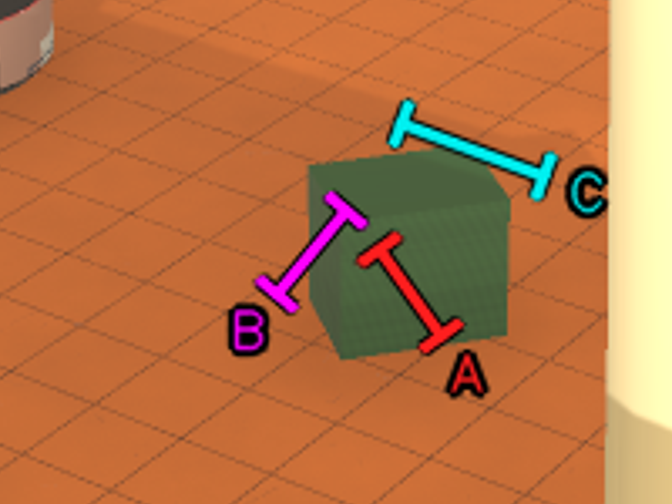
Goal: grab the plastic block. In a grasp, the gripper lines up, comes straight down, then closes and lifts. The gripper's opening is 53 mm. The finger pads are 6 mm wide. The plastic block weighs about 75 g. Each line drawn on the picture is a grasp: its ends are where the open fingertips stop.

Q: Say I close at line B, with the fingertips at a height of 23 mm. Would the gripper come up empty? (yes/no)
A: yes
